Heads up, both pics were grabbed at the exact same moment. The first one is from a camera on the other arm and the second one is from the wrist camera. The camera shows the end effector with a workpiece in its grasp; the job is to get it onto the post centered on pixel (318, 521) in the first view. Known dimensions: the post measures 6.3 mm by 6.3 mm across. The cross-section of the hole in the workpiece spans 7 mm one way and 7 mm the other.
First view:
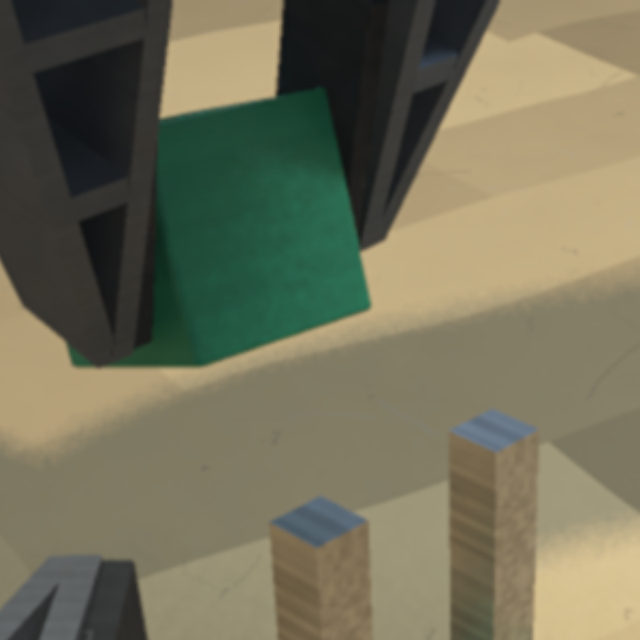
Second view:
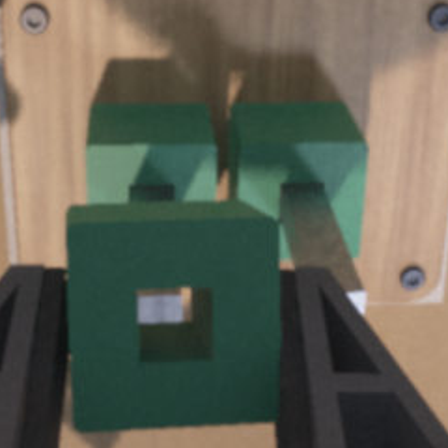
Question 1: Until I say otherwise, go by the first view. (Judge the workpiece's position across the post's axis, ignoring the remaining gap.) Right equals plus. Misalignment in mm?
-7.4 mm
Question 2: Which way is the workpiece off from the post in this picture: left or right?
left
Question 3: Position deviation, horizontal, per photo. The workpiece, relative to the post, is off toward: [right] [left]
Left
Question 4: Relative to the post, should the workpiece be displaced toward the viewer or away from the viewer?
Toward the viewer
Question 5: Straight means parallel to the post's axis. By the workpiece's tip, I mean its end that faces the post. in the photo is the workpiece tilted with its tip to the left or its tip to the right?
right
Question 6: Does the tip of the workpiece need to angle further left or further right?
Further left
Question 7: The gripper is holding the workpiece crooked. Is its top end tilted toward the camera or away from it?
away
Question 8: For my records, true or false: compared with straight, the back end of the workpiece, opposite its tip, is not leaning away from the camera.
False
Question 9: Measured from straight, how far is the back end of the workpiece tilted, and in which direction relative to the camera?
17°, away from the camera
